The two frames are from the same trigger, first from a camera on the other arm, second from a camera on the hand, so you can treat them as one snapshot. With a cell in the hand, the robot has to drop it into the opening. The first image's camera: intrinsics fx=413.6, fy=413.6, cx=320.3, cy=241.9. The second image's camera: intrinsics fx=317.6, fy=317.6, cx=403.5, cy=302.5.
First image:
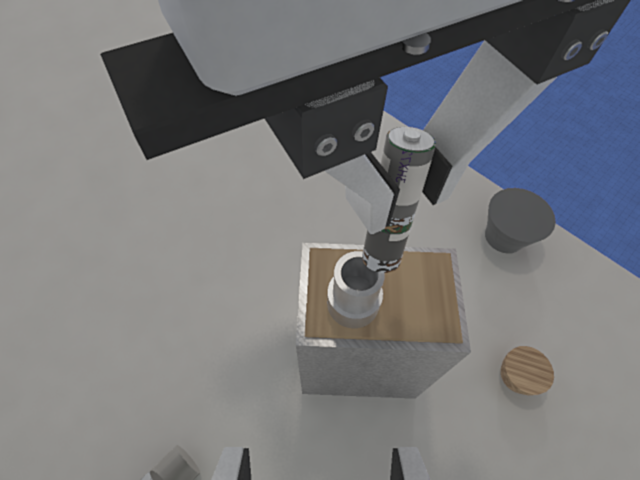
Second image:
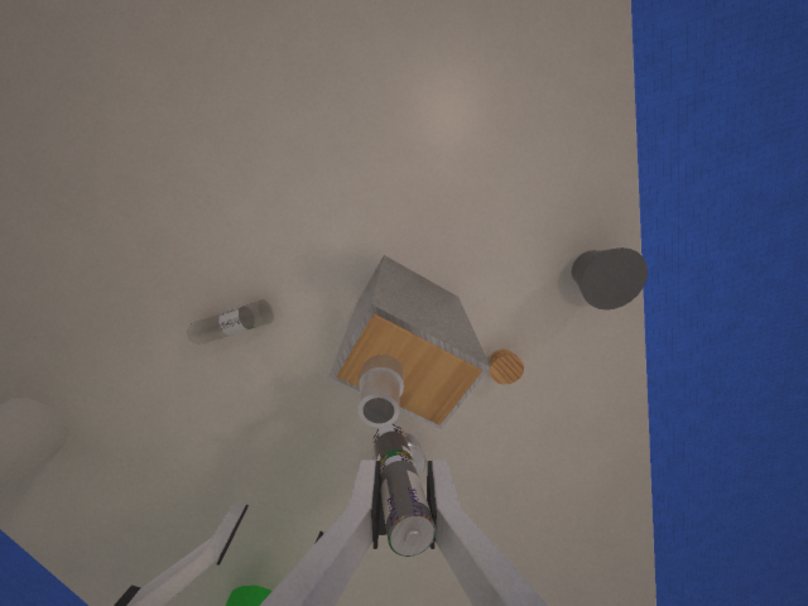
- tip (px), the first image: x=381, y=259
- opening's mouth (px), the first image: x=359, y=273
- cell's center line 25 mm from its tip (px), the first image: x=394, y=206
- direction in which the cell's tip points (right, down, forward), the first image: [-0.07, 0.72, 0.69]
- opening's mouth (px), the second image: x=378, y=410
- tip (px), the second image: x=389, y=438
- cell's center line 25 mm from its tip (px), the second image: x=398, y=477
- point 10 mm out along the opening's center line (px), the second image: x=377, y=426
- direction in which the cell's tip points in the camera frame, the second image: [-0.18, -0.15, 0.97]
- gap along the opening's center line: 0.0134 m
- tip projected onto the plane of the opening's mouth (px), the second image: x=390, y=417
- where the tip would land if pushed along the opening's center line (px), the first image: x=376, y=275

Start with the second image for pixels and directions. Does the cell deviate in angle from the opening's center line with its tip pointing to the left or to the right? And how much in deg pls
9° left

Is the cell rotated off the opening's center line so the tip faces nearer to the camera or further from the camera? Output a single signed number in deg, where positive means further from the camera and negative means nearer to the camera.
13

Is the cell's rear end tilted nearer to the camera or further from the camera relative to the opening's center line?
nearer

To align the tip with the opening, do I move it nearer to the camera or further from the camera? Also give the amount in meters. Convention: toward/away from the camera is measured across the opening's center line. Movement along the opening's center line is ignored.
0.0032 m nearer

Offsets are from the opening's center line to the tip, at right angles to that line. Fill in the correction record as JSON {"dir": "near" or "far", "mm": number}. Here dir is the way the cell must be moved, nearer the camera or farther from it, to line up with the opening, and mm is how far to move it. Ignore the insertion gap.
{"dir": "near", "mm": 3.2}

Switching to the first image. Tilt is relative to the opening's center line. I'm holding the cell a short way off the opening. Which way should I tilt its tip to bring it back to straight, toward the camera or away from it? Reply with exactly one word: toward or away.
away

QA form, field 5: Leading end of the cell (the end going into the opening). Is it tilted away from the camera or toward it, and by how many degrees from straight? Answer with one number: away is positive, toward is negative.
-16°
